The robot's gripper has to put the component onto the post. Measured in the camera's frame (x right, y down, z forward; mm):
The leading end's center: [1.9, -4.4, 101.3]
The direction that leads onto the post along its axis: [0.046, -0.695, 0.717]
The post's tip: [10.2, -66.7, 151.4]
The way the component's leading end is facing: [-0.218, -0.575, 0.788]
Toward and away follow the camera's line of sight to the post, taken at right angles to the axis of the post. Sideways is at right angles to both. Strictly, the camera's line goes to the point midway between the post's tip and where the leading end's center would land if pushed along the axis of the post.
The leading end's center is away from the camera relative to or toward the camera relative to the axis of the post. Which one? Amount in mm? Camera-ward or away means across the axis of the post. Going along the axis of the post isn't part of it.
away, 9.8 mm

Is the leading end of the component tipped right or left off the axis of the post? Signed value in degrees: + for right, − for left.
-15

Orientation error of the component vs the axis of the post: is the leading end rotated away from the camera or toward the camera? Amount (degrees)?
away, 8°

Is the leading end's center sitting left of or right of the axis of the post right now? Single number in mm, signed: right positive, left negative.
-4.7
